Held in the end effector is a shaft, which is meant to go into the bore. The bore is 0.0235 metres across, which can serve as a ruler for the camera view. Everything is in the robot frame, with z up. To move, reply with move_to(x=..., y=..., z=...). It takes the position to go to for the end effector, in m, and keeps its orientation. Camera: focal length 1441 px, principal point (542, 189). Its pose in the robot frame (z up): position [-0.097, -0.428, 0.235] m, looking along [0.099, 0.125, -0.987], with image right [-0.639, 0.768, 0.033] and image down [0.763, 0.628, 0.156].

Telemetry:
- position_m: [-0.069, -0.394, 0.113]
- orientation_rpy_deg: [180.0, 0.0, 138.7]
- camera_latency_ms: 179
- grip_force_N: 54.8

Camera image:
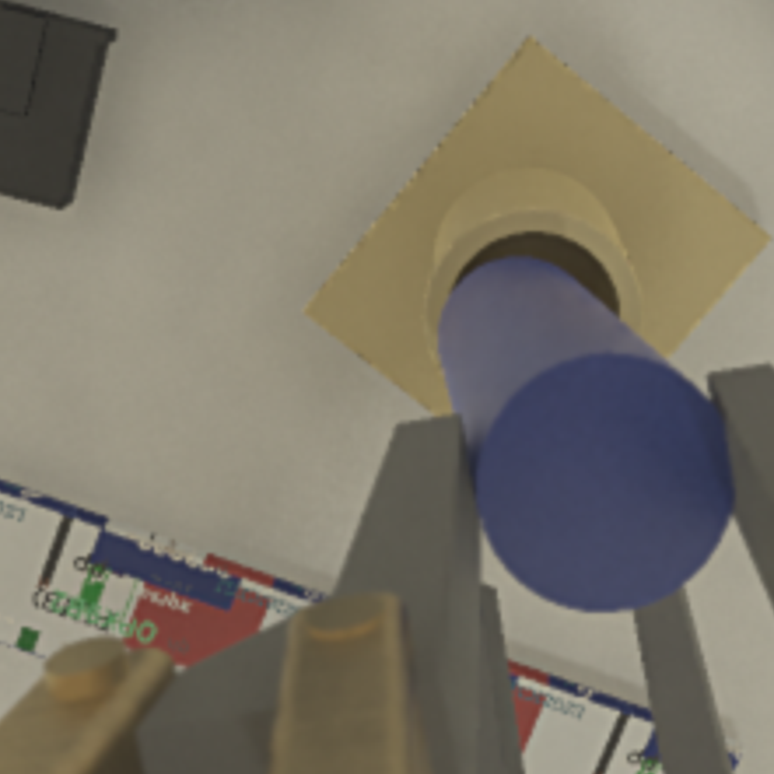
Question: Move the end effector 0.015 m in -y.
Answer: move_to(x=-0.069, y=-0.409, z=0.113)
